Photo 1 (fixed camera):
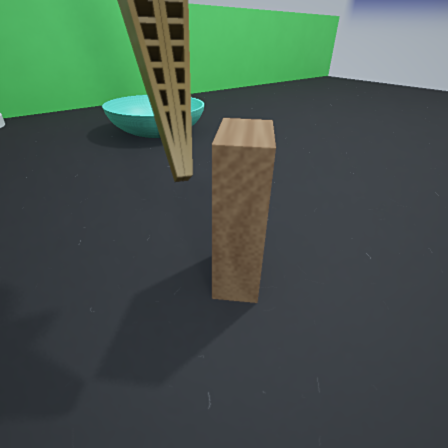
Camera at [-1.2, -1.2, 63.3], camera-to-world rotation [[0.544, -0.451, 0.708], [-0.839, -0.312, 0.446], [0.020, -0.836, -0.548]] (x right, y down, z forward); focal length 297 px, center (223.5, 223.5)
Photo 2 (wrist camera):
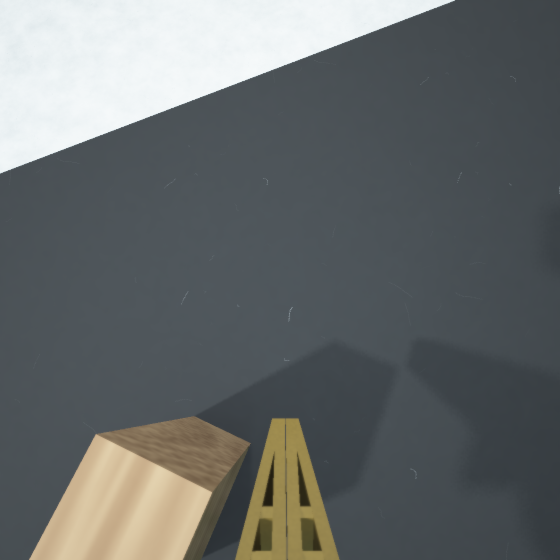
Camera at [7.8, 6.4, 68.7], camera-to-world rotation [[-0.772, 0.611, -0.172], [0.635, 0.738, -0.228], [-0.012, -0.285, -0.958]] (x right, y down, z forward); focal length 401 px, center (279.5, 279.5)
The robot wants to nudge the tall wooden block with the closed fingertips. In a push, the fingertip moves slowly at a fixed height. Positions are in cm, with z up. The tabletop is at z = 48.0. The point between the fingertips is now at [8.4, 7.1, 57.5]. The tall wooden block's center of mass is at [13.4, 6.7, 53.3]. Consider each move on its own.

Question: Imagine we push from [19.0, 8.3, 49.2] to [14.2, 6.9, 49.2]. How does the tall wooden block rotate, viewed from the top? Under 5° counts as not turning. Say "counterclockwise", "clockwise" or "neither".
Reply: neither

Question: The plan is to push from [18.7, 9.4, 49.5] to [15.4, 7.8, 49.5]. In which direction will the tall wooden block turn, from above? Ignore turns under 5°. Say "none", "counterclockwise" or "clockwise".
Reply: none

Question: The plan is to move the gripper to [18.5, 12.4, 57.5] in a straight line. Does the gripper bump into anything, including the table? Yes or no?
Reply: No

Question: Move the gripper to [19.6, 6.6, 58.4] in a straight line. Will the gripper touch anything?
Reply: Yes
